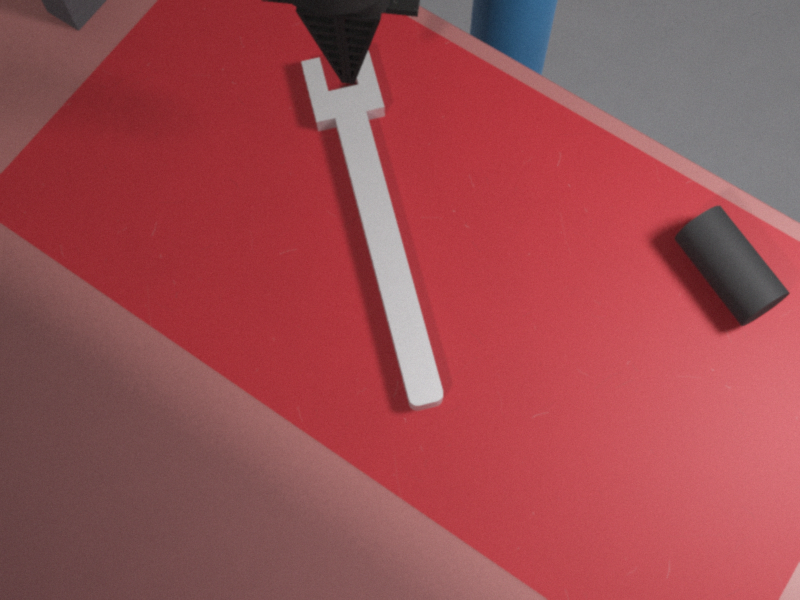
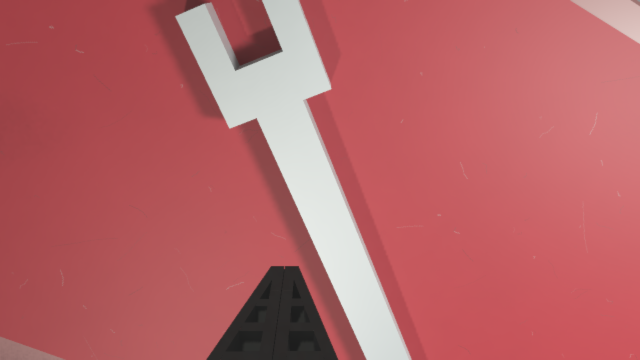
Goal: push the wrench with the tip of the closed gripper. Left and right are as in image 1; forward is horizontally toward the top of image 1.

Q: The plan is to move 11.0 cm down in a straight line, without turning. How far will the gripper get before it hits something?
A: About 9.6 cm
